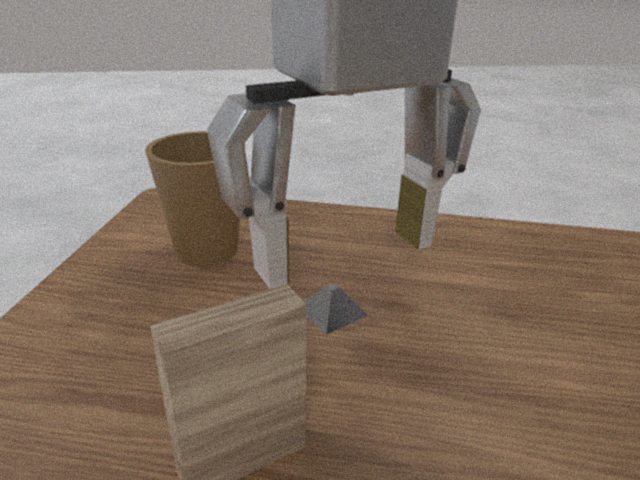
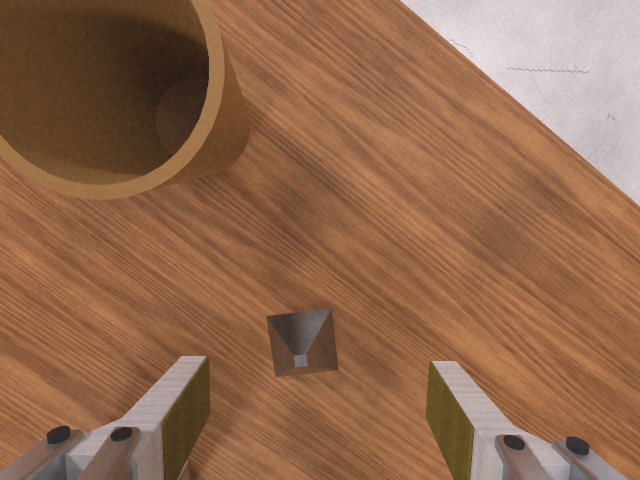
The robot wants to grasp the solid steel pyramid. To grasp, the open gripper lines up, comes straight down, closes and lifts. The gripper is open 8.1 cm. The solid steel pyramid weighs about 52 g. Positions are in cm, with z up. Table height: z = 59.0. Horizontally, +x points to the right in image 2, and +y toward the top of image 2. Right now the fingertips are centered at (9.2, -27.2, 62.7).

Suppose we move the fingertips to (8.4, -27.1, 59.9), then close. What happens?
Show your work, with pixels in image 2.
Open fingertips: (211, 349) and (391, 353)
Their height above the table: 0.9 cm
Way in: clear.
The fingers overlap it by 0.9 cm from their tips.
They meet a corner or a slope.
That's too steep for friction to hold.
Answer: It slips out of the fingers as they lift.
